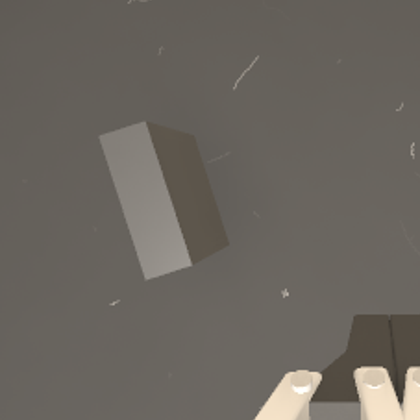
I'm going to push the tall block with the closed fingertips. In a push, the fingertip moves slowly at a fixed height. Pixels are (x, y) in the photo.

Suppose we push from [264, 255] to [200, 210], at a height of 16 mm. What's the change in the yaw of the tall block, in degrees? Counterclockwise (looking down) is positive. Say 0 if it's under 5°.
-24
